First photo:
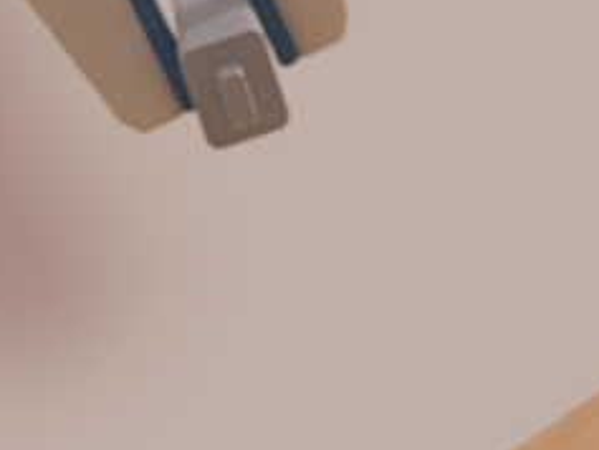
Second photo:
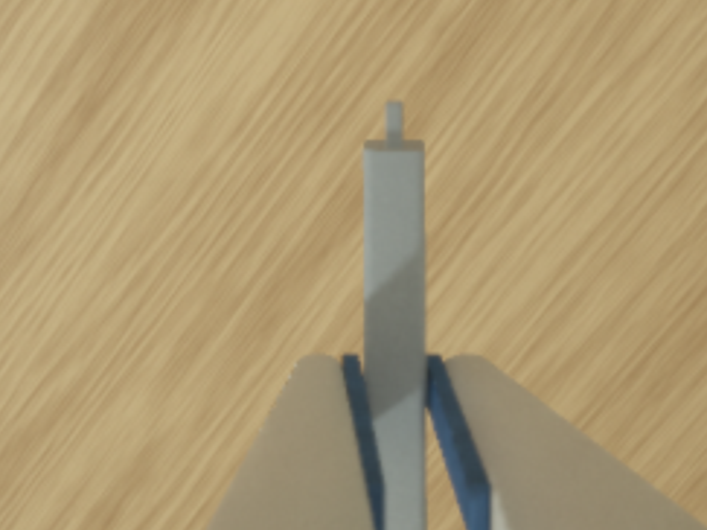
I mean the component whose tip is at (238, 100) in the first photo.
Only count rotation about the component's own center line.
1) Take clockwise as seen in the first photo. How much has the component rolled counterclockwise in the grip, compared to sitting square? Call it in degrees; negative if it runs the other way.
-6.9
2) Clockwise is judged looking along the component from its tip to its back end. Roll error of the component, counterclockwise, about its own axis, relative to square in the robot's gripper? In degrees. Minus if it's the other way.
-6.9
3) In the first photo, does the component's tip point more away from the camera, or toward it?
Toward
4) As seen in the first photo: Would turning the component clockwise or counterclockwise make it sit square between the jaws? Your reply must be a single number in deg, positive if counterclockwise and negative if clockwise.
6.9
